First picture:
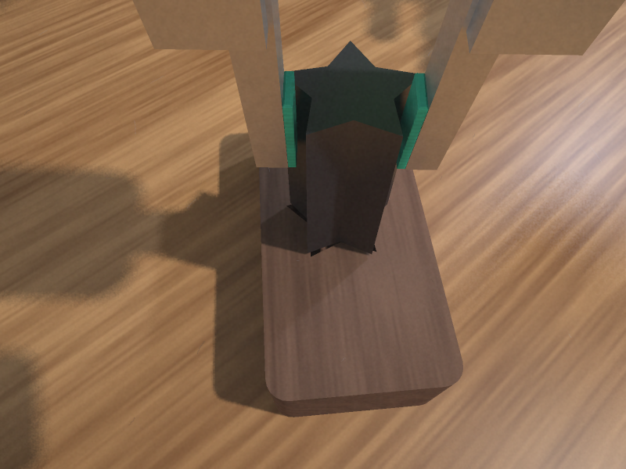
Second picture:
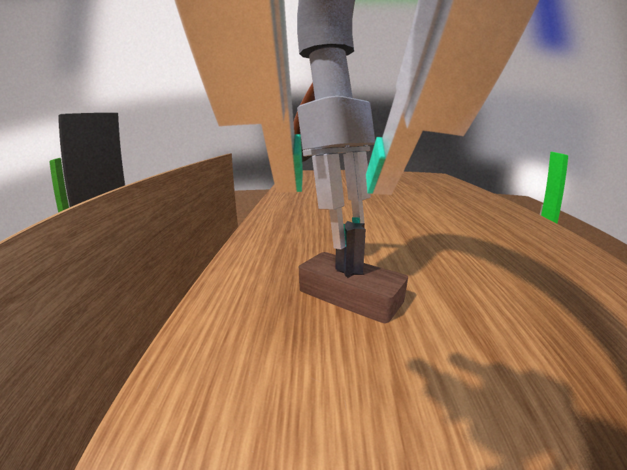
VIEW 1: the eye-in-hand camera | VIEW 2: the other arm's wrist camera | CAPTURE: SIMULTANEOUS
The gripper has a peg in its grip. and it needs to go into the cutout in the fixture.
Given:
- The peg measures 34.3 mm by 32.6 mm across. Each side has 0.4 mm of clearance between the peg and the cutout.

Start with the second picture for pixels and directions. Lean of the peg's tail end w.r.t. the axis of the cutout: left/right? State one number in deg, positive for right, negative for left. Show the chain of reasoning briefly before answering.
Tip at [350, 269]
50 mm back along its center line: [352, 230]
If it were straight, that would be at [352, 230]
The difference has a component of 0.0 px left
At about 0.89 px/mm, that's 0.0 / 0.89 = 0.0 mm
Its tail end leans asin(0.0 / 50) = 0° that way
=> 0
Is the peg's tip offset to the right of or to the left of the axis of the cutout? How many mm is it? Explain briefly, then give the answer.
Tip at [350, 269], cutout at [351, 270]
Gap along the axis ≈ 1.1 mm
Pushed straight in, it lands at [350, 270]
Its miss has a component of 0.7 px left
Scale that way ≈ 0.84 px/mm
Offset = 0.7 / 0.84 = 0.8 mm
=> Left, 0.8 mm
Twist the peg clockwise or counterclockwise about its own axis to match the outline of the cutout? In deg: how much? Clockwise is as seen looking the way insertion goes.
Counterclockwise, 6°
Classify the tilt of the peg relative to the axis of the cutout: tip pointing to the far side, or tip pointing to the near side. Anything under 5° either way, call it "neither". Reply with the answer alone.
neither
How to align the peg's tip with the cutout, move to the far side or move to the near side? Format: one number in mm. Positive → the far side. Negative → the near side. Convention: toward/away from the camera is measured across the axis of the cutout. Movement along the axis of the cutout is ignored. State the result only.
-0.5
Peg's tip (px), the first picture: [339, 216]
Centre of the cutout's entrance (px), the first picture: [338, 215]
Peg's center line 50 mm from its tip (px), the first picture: [350, 106]
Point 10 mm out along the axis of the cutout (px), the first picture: [340, 199]
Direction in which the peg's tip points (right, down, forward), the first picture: [0.00, 0.50, 0.86]
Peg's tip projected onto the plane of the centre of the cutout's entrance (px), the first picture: [338, 218]
